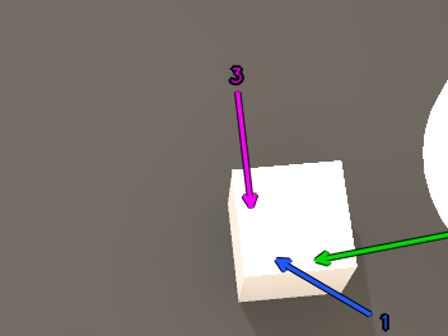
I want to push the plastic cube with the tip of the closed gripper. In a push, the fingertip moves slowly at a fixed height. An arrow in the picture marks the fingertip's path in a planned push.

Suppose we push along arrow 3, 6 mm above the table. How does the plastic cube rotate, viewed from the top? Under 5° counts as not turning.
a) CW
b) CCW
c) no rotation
b
